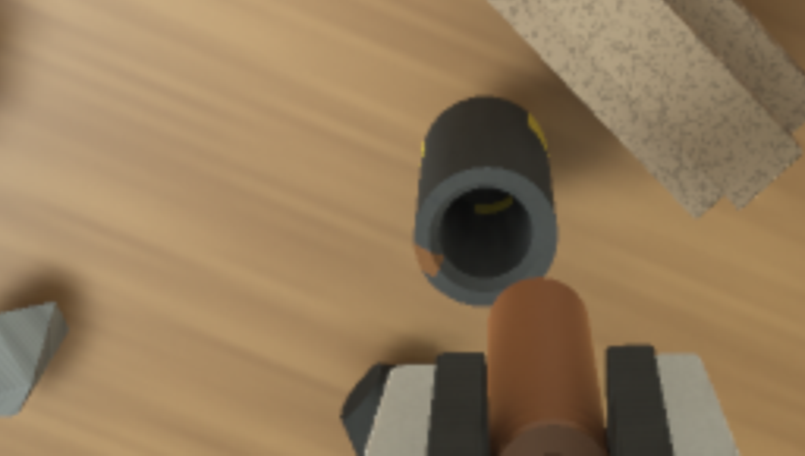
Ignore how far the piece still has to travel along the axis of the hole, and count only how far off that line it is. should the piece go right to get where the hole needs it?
no

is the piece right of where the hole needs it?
yes

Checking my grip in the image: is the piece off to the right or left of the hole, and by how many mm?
Right, 6.4 mm
